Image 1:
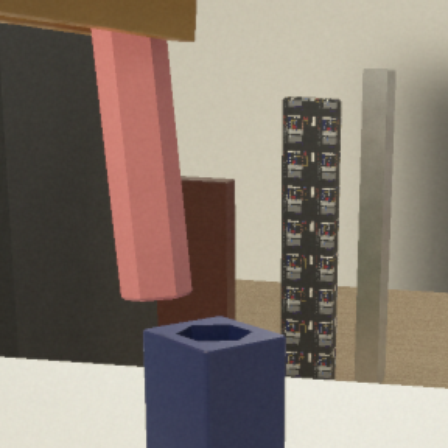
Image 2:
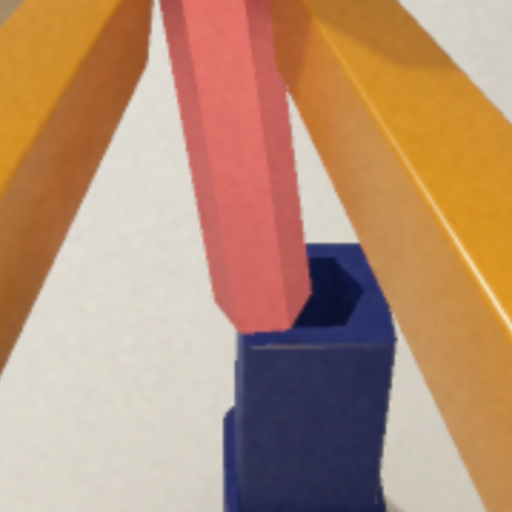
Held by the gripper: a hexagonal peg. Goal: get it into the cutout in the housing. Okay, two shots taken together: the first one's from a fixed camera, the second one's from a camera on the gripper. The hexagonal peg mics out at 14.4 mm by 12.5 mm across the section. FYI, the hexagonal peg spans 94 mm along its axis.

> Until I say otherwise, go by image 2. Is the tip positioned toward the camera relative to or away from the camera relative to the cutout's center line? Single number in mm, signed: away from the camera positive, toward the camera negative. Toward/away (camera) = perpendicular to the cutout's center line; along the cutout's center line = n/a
-9.1
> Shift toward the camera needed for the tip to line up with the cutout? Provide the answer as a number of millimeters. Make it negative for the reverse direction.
-9.1
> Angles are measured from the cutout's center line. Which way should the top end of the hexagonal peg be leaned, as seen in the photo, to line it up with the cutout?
Right
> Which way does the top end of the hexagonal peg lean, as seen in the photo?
Left
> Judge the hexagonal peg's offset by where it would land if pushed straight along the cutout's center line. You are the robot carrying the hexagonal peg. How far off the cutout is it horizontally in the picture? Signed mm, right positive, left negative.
-7.6 mm
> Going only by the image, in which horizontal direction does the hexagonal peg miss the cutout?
Leftward
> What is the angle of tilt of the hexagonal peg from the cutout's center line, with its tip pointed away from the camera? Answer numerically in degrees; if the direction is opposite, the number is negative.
1
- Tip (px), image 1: (157, 297)
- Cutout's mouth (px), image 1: (214, 332)
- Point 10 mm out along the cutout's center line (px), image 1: (214, 286)
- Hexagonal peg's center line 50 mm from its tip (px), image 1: (131, 49)
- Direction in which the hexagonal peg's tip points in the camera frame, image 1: [0.05, 0.98, 0.20]
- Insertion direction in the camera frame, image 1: [-0.05, 0.96, 0.28]
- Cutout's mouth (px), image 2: (313, 291)
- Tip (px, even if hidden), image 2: (263, 300)
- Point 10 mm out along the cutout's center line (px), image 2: (316, 244)
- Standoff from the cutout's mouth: 7.1 mm
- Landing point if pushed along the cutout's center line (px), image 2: (261, 333)
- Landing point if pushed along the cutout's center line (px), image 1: (158, 330)
